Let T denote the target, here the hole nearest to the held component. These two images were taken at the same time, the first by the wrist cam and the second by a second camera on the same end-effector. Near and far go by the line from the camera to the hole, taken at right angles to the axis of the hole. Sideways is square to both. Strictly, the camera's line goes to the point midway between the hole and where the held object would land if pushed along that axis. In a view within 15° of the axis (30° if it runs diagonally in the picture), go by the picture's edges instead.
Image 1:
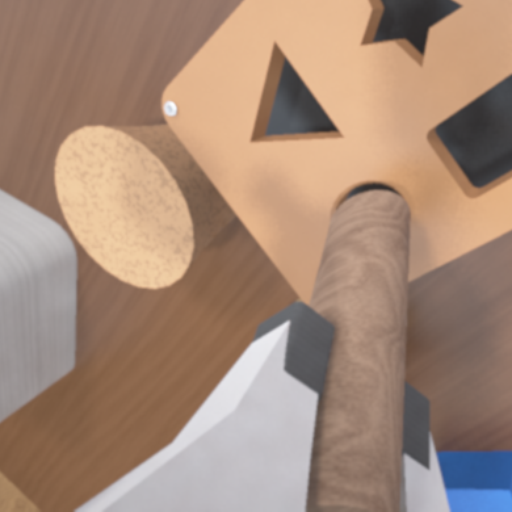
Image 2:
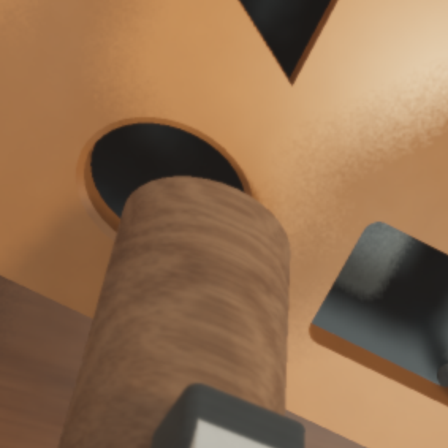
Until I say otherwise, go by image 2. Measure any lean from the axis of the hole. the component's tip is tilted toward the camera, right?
yes

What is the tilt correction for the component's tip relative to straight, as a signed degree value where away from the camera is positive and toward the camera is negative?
+21°

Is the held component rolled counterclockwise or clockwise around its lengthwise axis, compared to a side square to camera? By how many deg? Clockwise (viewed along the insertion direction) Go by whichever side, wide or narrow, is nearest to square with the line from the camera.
19 degrees clockwise

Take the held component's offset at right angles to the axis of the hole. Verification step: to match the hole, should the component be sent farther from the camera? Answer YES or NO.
NO

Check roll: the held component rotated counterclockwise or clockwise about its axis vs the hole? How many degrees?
0 degrees

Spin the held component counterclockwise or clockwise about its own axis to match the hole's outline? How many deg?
0 degrees
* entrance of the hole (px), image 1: [368, 217]
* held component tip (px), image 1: [369, 222]
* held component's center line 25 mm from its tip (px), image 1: [358, 294]
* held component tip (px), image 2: [207, 235]
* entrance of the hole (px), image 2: [165, 192]
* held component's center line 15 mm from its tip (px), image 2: [195, 312]
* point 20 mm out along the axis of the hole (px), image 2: [153, 233]
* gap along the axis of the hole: 0.0113 m
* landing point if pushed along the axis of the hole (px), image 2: [209, 212]
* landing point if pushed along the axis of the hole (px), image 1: [385, 205]
